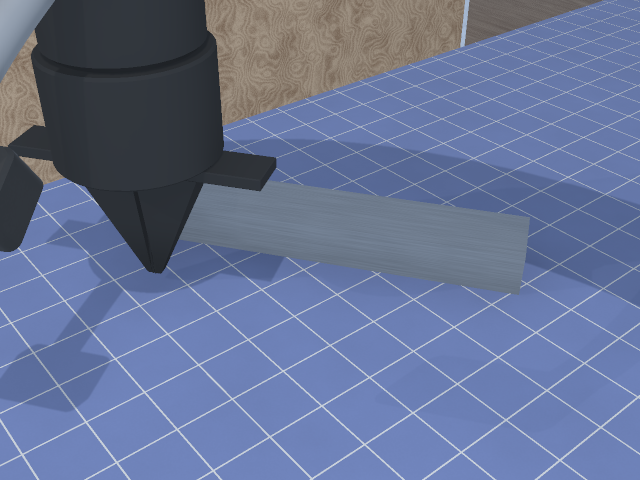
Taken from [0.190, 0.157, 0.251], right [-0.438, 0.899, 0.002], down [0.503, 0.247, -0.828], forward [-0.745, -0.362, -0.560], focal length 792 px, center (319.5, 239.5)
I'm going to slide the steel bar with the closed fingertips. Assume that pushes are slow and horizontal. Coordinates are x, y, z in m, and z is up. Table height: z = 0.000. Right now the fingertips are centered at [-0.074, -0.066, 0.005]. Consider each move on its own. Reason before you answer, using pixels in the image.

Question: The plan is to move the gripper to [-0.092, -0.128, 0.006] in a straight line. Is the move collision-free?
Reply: Path of the gripper's tip: [156, 270] to [86, 223]
Height above the table: 0.005 m to 0.006 m
Nothing is in the way.
Answer: Yes

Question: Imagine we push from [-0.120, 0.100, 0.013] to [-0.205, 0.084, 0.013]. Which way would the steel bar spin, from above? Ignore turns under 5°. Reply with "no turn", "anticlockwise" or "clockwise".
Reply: Center of mass: [327, 225]
Path: [493, 295] to [507, 205]
Looking along the push, its line passes 0.094 m right of the center of mass.
Pushing on the right turns it counterclockwise.
Answer: anticlockwise

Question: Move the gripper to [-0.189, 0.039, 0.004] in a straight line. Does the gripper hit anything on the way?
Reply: Path of the gripper's tip: [156, 270] to [421, 213]
Height above the table: 0.005 m to 0.004 m
After 0.052 m, a finger hits the steel bar at [274, 219].
Answer: Yes

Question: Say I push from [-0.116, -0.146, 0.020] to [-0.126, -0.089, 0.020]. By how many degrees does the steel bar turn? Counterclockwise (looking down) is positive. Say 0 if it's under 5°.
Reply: Center of mass: [327, 225]
Path: [84, 177] to [174, 191]
The line of the push goes through the center of mass.
That leaves almost no lever to turn it.
Answer: 0

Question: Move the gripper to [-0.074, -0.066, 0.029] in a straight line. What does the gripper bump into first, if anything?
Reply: Path of the gripper's tip: [156, 270] to [151, 232]
Height above the table: 0.005 m to 0.029 m
Nothing is in the way.
Answer: Nothing
